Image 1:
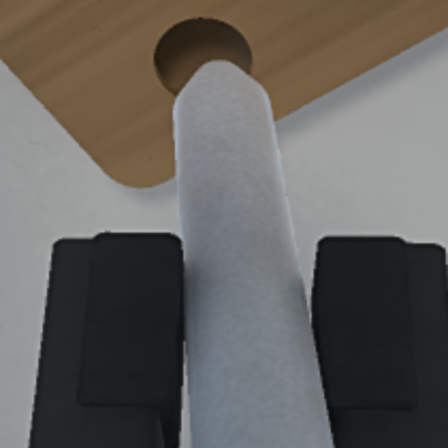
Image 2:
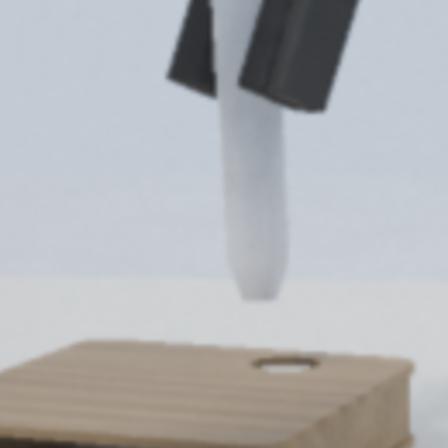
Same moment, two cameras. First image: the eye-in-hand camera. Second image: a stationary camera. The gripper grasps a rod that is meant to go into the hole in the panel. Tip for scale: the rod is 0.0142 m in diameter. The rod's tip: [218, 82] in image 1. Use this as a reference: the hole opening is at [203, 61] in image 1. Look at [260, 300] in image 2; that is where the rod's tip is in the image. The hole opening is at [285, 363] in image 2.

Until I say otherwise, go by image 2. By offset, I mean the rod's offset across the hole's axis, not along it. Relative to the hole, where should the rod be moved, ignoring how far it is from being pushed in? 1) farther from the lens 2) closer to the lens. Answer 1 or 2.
1

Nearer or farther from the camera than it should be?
nearer

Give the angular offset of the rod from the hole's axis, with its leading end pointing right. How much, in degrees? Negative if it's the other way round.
2

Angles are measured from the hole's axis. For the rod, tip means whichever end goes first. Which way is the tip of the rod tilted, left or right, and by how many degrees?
Right, 2 degrees

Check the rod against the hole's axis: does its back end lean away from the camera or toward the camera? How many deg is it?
3° away

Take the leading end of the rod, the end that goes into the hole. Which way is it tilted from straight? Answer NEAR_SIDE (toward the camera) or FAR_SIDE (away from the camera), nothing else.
NEAR_SIDE

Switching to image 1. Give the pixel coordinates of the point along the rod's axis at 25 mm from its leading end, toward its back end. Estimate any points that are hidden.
[230, 181]

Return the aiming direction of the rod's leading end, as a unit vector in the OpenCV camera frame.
[-0.09, -0.62, 0.78]

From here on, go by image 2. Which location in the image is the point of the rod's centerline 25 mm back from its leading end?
[254, 184]

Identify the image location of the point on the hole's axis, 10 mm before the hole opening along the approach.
[285, 318]

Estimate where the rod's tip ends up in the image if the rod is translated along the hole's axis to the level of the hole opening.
[261, 364]

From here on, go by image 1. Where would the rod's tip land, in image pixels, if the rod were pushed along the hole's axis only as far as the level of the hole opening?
[219, 35]
